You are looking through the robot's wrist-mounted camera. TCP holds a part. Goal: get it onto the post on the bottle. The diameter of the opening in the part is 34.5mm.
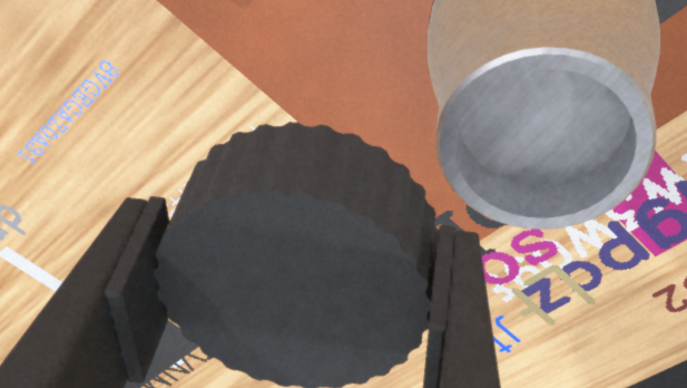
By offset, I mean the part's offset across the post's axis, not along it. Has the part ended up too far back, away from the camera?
Yes
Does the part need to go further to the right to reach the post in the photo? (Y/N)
Y
